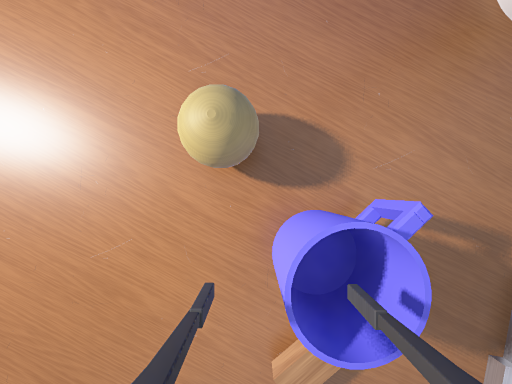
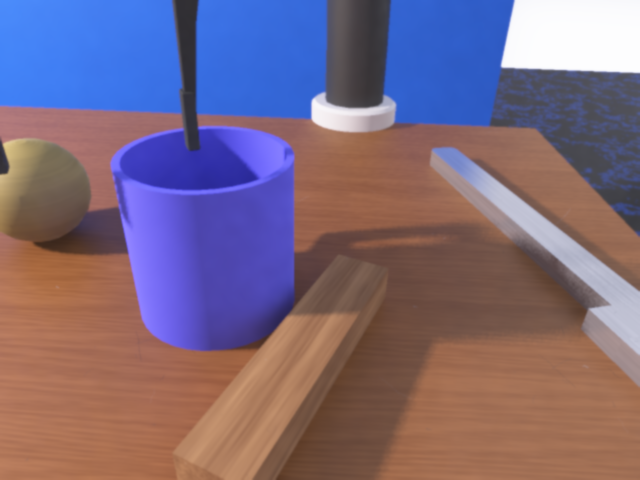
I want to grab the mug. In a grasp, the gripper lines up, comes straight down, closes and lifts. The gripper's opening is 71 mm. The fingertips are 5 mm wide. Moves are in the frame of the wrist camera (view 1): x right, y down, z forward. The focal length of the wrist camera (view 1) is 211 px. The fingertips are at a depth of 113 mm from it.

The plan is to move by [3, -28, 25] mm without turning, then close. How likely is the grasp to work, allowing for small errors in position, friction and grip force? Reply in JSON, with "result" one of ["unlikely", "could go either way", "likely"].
{"result": "could go either way"}
